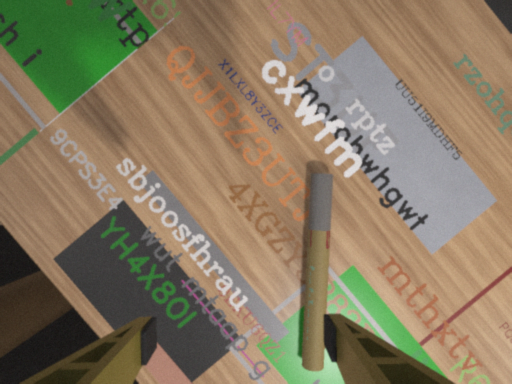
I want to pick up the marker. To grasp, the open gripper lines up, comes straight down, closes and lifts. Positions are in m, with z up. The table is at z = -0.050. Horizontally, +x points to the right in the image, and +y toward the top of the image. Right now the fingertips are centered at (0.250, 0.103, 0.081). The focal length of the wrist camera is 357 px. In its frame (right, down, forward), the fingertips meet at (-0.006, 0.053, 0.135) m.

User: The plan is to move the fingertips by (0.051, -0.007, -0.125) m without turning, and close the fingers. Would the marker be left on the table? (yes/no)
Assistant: no

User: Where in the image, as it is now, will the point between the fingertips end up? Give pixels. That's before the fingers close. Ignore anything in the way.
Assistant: (316, 269)
